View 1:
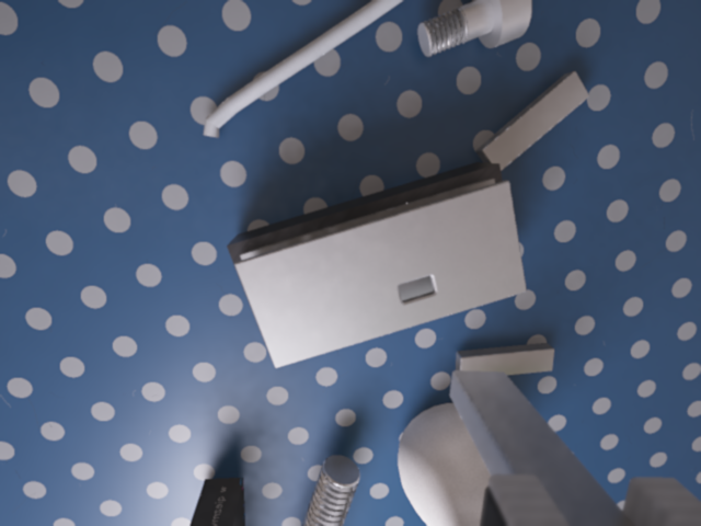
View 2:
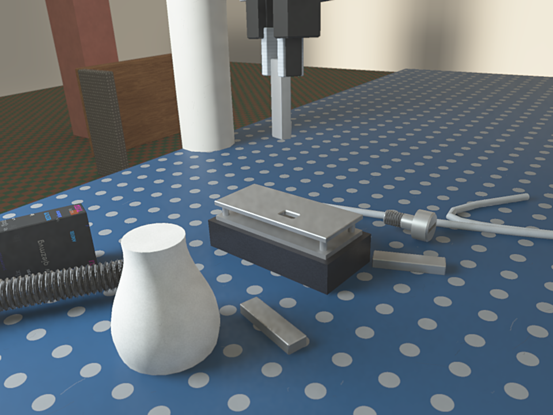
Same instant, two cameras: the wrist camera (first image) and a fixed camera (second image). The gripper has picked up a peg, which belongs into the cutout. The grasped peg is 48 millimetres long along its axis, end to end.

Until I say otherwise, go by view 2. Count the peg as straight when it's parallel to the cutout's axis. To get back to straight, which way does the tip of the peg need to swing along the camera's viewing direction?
Away from the camera
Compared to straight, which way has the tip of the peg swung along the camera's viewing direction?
Toward the camera
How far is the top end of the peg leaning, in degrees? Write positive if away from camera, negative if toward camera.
+5°
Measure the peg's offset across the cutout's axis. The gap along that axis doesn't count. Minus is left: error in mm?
-3.2 mm
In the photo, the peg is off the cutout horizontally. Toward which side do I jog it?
The right side
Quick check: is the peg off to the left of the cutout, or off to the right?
It's off to the left.
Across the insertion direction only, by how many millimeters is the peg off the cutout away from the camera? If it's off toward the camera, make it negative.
-2.3 mm
